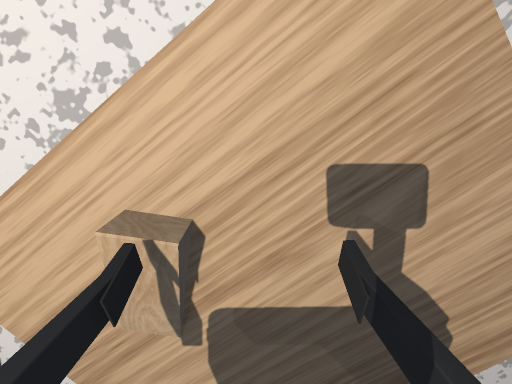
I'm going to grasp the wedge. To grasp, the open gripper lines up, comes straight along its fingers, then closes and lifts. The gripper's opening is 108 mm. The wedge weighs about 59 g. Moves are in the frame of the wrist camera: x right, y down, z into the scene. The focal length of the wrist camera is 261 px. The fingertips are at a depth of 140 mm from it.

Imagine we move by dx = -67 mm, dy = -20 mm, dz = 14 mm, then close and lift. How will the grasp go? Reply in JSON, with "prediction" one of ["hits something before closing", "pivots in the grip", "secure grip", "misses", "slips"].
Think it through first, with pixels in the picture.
Open fingertips: (35, 216) and (218, 214)
Their height above the table: 30 mm
Way in: clear.
The fingers overlap it by 9 mm from their tips.
They meet a corner or a slope.
That's too steep for friction to hold.
Answer: {"prediction": "slips"}

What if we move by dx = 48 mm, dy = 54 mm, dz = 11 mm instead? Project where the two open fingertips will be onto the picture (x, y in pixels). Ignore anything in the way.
(230, 343) and (417, 341)

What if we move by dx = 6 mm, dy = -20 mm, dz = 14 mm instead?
(160, 215) and (343, 212)

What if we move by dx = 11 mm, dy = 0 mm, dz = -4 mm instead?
(156, 257) and (363, 254)

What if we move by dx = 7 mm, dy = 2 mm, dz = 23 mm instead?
(166, 250) and (338, 247)

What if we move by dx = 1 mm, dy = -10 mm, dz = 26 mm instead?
(159, 230) and (329, 227)

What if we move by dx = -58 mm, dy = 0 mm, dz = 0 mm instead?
(30, 255) and (231, 252)

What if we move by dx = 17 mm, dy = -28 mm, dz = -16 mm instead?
(159, 206) and (386, 202)

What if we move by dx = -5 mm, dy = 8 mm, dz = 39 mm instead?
(157, 253) and (315, 251)
